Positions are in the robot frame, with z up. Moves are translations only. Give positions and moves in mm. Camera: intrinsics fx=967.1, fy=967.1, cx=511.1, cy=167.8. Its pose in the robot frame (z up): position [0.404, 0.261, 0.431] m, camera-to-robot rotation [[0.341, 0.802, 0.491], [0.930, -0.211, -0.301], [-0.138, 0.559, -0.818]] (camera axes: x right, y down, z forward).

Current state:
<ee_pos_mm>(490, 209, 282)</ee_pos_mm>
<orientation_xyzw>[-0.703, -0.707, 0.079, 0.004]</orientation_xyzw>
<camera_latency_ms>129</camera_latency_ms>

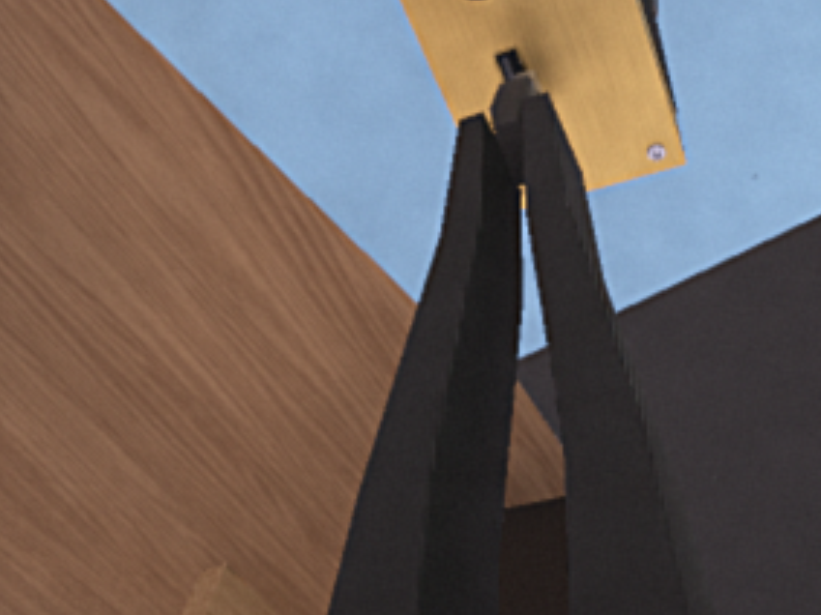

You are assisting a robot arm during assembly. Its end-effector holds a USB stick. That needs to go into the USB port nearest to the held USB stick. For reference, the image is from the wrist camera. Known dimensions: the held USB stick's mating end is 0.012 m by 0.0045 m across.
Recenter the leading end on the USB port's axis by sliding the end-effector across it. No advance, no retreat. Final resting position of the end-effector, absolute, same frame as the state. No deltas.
(486, 206, 282)
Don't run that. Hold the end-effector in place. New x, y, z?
(490, 209, 282)
